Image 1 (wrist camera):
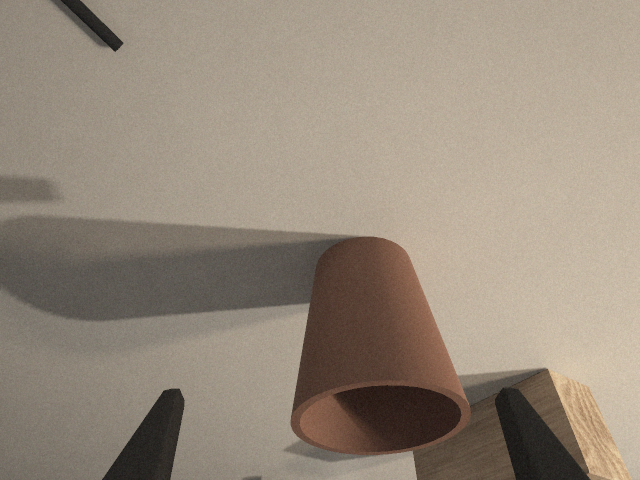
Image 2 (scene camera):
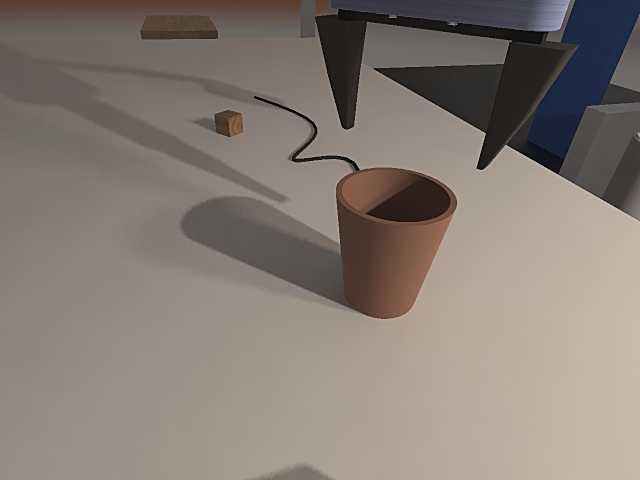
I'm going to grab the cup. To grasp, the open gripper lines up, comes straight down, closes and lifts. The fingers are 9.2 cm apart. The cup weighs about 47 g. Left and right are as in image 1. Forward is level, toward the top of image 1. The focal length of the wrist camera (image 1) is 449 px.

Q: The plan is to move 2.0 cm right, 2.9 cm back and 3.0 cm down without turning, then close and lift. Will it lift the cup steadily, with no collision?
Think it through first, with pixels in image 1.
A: Open fingertips: (266, 353) and (506, 353)
Their height above the table: 5.6 cm
Way in: clear.
The fingers overlap it by 2.0 cm from their tips.
Width at the pads: 6.1 cm
Once gripped, the pads press on it about 20° from head-on.
Weight: about 47 g
Center of mass: (369, 332), 1.7 cm horizontally from the middle of where it's gripped
The pads can hold that.
Answer: Yes

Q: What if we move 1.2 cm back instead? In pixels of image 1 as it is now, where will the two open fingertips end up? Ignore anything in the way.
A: (190, 412) and (487, 410)

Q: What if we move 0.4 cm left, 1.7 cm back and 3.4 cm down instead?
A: (199, 327) and (448, 327)
